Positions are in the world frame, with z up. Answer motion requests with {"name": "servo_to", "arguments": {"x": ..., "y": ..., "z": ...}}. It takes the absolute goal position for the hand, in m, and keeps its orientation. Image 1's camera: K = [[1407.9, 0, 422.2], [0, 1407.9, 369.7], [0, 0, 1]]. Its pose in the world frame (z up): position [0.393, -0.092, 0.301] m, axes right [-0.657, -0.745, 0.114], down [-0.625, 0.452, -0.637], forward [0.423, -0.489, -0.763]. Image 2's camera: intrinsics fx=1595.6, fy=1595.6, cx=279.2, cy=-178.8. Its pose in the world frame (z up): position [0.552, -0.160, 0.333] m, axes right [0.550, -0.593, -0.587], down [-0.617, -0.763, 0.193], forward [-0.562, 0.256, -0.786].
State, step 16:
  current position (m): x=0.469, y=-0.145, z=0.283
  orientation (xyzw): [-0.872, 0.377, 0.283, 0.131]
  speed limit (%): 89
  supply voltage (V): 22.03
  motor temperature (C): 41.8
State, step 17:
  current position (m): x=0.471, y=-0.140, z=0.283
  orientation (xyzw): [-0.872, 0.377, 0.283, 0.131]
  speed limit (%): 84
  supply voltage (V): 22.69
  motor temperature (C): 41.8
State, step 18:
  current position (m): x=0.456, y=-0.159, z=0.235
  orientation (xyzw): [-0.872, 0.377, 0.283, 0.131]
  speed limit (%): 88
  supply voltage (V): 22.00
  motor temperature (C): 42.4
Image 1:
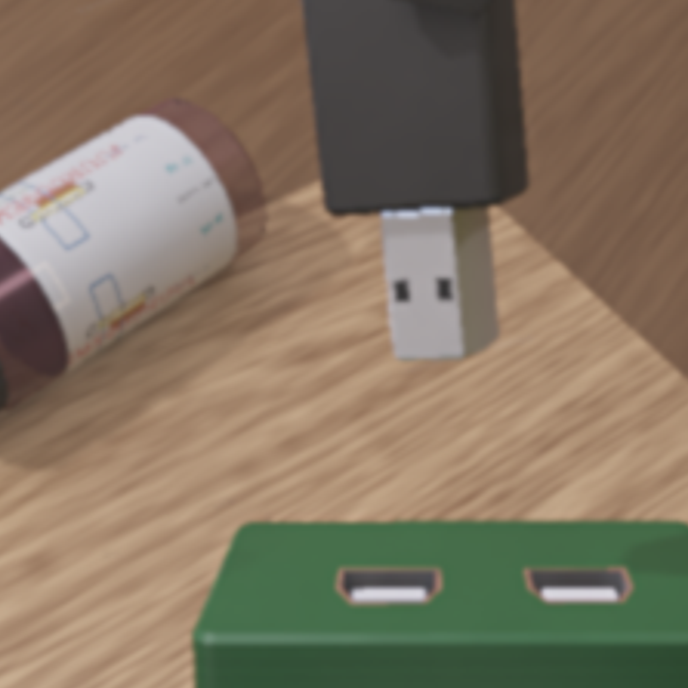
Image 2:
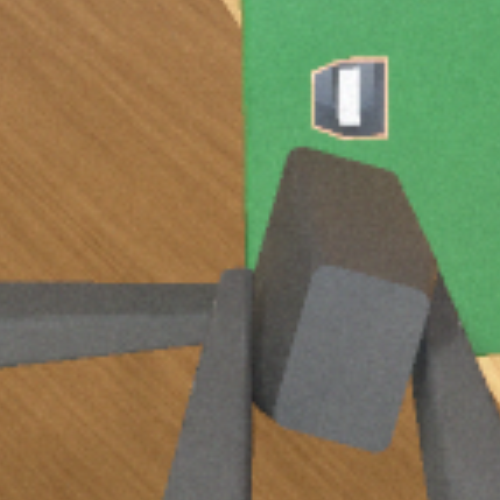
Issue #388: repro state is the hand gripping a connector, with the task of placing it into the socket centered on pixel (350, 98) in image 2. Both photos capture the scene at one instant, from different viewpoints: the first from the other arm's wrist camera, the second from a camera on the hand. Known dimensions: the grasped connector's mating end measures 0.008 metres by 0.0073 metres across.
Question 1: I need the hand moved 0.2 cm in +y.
{"name": "servo_to", "arguments": {"x": 0.456, "y": -0.157, "z": 0.235}}

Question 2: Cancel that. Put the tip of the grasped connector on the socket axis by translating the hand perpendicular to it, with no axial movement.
{"name": "servo_to", "arguments": {"x": 0.462, "y": -0.158, "z": 0.231}}
